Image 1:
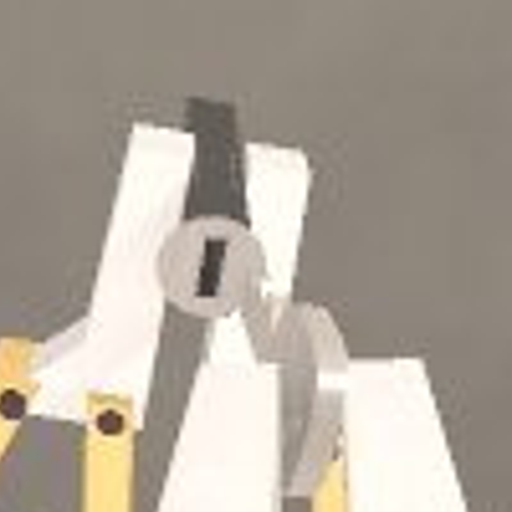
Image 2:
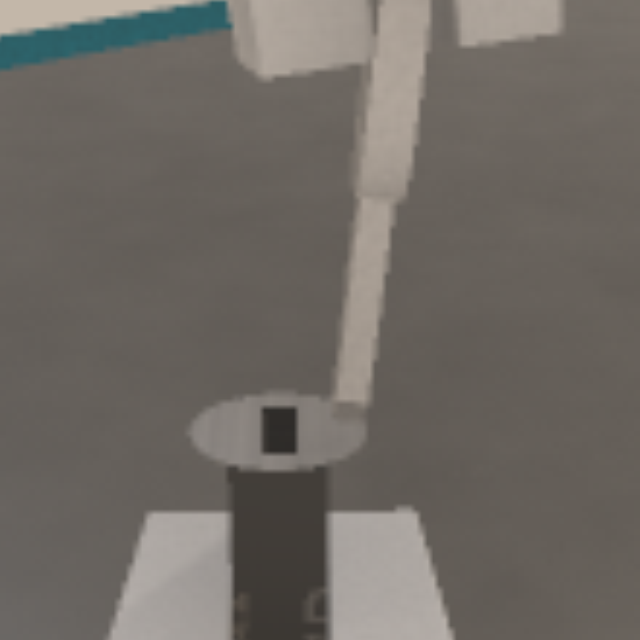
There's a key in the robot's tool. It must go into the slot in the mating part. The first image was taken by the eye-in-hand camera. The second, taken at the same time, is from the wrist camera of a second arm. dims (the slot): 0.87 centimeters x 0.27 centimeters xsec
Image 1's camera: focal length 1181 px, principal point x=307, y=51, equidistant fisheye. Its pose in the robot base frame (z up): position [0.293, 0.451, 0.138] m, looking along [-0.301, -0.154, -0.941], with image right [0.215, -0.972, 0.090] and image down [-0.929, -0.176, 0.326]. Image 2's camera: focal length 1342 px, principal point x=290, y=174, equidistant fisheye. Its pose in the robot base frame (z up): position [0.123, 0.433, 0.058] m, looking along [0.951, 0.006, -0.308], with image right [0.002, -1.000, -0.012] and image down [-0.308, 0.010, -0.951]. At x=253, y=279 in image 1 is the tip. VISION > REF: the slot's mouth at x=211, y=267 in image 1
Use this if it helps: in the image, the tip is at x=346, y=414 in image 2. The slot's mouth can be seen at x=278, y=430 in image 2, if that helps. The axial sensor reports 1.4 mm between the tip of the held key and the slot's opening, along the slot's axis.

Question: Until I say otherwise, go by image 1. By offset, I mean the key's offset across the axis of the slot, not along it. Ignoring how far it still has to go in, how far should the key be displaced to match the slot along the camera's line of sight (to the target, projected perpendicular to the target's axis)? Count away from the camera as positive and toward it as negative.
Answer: -1.6 mm
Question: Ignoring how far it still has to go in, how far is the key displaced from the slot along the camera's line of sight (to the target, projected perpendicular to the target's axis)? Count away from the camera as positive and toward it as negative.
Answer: +1.6 mm
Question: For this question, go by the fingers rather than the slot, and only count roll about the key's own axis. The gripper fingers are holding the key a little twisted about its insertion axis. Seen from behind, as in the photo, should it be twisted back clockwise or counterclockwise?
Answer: Counterclockwise
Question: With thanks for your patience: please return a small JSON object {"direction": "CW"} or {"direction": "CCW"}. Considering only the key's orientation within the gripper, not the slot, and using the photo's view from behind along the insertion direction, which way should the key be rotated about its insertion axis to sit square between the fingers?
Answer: {"direction": "CCW"}
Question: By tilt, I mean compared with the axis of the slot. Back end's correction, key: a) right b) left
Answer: b
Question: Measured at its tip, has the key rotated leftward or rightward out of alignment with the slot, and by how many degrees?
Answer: Leftward, 6°
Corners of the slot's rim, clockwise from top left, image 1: x=206, y=235, x=228, y=239, x=215, y=298, x=195, y=295
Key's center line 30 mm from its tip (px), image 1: x=303, y=407
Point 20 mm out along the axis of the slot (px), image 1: x=216, y=345
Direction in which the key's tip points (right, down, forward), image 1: [-0.21, -0.28, 0.93]
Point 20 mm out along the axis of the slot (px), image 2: x=275, y=193
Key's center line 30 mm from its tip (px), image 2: x=392, y=47
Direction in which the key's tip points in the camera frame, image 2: [-0.10, 0.96, 0.24]
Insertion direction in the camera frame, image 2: [0.01, 0.97, 0.26]
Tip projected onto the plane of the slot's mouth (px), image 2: x=346, y=430
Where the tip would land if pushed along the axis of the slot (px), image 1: x=253, y=275
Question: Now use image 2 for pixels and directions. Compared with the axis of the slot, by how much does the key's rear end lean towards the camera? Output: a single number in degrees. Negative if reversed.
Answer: -1
